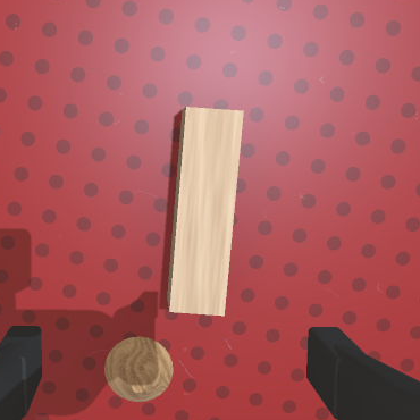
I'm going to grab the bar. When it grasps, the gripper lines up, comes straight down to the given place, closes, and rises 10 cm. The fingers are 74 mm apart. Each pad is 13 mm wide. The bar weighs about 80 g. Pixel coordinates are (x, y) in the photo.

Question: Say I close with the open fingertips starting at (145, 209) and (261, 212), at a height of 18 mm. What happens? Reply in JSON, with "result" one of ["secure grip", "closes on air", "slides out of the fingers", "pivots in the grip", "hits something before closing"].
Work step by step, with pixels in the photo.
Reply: Way in: clear.
The fingers overlap it by 12 mm from their tips.
Width at the pads: 35 mm
Once gripped, the pads press on it head-on.
Weight: about 80 g
Center of mass: (202, 210), 1 mm horizontally from the middle of where it's gripped
The pads can hold that.
Answer: {"result": "secure grip"}
